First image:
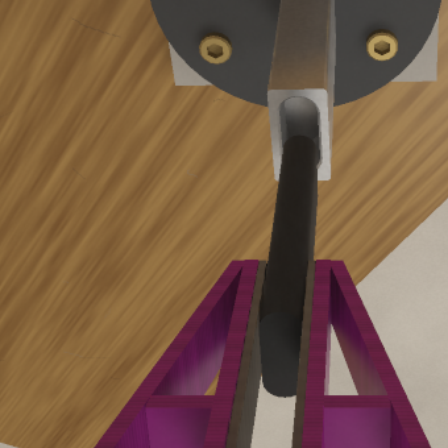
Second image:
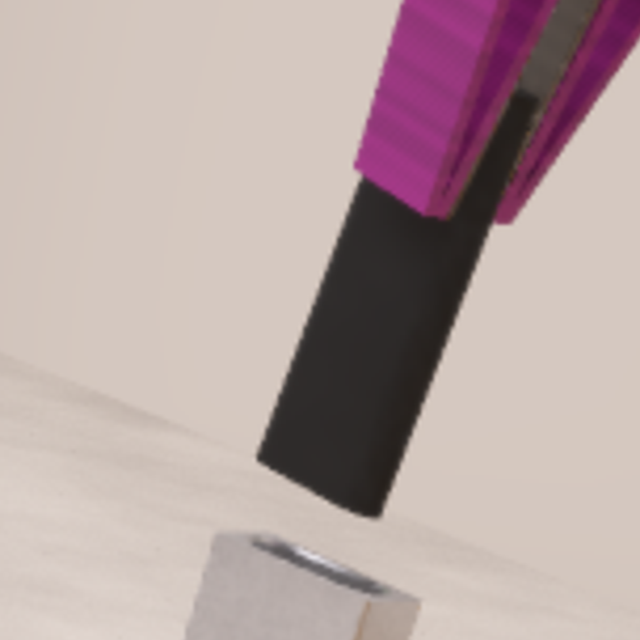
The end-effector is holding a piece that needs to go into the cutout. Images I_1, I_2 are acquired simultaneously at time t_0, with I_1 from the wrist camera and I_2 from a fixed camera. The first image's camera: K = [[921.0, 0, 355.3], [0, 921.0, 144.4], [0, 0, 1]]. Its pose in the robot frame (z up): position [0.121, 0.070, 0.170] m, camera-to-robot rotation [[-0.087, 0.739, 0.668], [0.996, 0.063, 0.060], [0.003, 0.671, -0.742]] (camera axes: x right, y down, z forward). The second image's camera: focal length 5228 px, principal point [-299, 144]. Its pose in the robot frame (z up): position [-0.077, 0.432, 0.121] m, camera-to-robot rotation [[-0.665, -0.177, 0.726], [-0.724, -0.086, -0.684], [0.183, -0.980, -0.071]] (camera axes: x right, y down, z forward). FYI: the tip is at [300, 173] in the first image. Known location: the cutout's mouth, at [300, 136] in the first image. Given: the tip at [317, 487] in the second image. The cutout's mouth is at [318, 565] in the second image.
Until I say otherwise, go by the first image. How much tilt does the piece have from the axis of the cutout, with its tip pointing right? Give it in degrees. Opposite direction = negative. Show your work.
Tip at [300, 173]
30 mm back along its center line: [287, 301]
If it were straight, that would be at [289, 315]
The difference has a component of 2.5 px left
At about 7.9 px/mm, that's 2.5 / 7.9 = 0.3 mm
Its back end leans asin(0.3 / 30) = 1° that way, so its tip points right
Final answer: +1
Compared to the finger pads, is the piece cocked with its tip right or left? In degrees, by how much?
0°
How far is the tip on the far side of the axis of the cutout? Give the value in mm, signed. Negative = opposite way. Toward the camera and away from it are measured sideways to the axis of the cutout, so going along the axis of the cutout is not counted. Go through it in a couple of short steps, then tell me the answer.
The first image: tip at [300, 173], cutout at [300, 136]
The second image: tip at [317, 487], cutout at [318, 565]
Let g be the gap along the axis, d the offset away from the first image's camera, and s the offset to the right in the first image
s ≈ 0.6 mm
In the first image it looks 5.6 mm out along the axis: 0.57 g + 0.82 d = 5.6
In the second image it looks 6.6 mm out along the axis: 0.98 g + 0.12 d - 0.15 s = 6.6
Solving: g = 6.5 mm, d = 2.3 mm
Final answer: +2.3
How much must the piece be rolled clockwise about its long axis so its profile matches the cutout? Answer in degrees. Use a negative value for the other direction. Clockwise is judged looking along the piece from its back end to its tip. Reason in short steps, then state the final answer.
Across its tip, its midline runs from [284, 173] to [317, 173]
Matched to the cutout, that would run from [284, 173] to [317, 172]
So it's rolled about 1° clockwise
Final answer: -1
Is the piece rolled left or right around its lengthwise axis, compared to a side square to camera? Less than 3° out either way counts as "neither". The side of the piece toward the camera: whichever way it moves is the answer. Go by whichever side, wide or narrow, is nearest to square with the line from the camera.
Left
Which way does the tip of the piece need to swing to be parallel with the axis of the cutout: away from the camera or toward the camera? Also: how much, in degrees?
Toward, 4°
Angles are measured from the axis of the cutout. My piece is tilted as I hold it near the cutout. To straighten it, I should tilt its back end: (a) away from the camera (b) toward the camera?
a
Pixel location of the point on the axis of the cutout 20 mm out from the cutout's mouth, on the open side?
[293, 217]
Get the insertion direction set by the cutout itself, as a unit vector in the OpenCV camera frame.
[0.00, -0.58, 0.82]
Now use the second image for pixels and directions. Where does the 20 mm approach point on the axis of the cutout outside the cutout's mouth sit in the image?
[383, 352]
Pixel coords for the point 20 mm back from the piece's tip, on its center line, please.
[396, 279]
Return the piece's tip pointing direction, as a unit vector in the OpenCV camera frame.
[-0.32, 0.93, 0.19]
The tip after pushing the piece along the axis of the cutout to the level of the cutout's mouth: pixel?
[296, 557]
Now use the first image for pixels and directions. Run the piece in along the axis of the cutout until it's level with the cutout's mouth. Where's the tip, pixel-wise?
[302, 148]
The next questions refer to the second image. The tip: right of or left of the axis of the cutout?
Left
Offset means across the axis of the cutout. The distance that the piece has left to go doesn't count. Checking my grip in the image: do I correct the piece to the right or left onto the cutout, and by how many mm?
Right, 2.1 mm
